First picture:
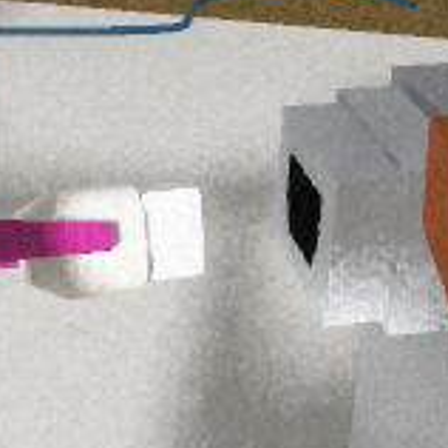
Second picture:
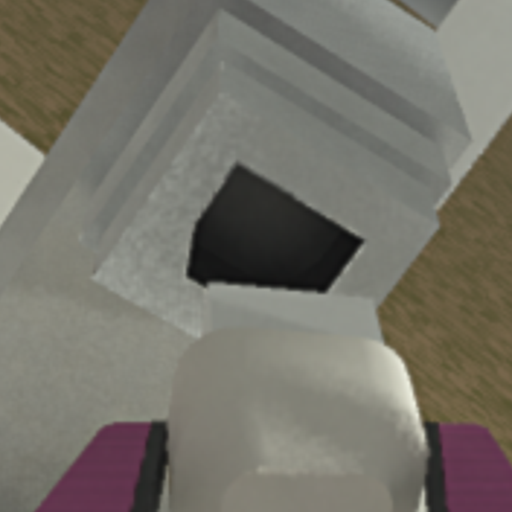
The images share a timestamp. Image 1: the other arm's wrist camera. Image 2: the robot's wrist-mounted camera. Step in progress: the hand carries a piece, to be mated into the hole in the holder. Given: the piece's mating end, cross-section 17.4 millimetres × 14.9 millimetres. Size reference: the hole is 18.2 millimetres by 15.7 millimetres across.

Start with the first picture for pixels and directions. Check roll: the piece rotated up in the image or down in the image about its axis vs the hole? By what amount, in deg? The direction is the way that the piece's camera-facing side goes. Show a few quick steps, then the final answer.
Across its tip, its midline runs from x=186, y=184 to x=193, y=269
Matched to the hole, that would run from x=191, y=189 to x=188, y=263
So it's rolled about 25° up in the image
Answer: 25 degrees up
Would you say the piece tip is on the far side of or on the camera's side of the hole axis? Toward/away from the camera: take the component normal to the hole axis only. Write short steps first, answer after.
The first picture: tip at x=189, y=227, hole at x=302, y=211
The second picture: tip at x=280, y=350, hole at x=265, y=252
Let g be the gap along the axis, d the offset away from the first picture's camera, and s the offset downward in the first picture
s ≈ 1.1 mm
In the first picture it looks 20.1 mm out along the axis: 0.95 g + 0.3 d = 20.1
In the second picture it looks 1.4 mm across the axis (right is positive): -1.0 d - 0.05 s = 1.4
Solving: g = 21.6 mm, d = -1.5 mm
Answer: camera's side
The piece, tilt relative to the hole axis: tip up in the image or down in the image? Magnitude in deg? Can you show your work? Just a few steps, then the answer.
Tip at x=189, y=227
10 mm back along its center line: x=135, y=233
If it were straight, that would be at x=134, y=231
The difference has a component of 2.0 px down in the image
At about 5.78 px/mm, that's 2.0 / 5.78 = 0.3 mm
Its tail end leans asin(0.3 / 10) = 2° that way, so its tip points up in the image
Answer: 2 degrees up
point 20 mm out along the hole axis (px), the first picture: x=196, y=220
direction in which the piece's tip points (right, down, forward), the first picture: [0.96, -0.08, 0.26]
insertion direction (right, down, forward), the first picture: [0.98, -0.05, 0.19]
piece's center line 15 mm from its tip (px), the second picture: x=291, y=429
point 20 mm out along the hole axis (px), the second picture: x=266, y=333
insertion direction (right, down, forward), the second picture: [-0.06, -0.40, 0.92]
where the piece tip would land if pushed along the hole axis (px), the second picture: x=277, y=261
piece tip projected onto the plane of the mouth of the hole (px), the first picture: x=305, y=217
